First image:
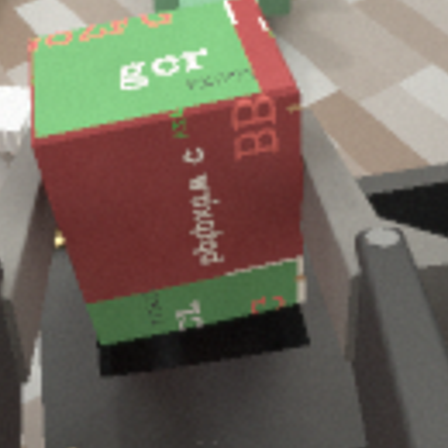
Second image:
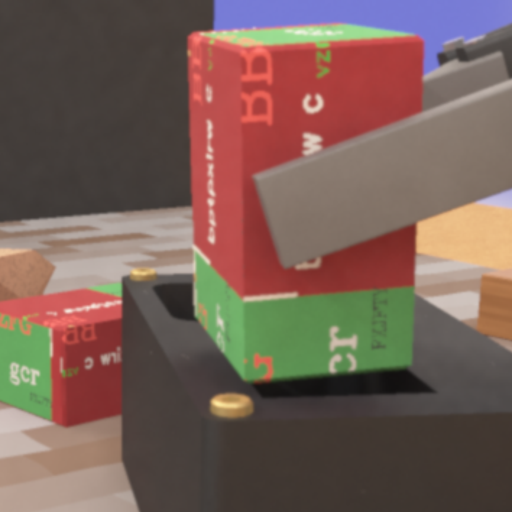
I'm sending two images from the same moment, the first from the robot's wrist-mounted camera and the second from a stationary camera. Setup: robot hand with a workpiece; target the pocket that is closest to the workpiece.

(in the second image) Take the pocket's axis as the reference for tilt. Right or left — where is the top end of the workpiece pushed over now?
It is pushed over to the left.
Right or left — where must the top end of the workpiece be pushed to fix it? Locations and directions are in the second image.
It must be pushed to the right.
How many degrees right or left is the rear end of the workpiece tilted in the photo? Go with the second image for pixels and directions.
2° left.
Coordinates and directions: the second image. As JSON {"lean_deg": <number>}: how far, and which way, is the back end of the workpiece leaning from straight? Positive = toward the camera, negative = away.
{"lean_deg": 4}
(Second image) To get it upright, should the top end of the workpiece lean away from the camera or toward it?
away
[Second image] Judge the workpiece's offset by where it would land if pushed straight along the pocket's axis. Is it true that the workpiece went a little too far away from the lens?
No
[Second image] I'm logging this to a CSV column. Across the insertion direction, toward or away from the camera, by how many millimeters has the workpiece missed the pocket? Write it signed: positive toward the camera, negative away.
1.3
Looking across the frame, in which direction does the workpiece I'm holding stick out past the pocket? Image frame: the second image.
To the left.
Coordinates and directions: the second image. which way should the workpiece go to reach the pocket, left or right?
right
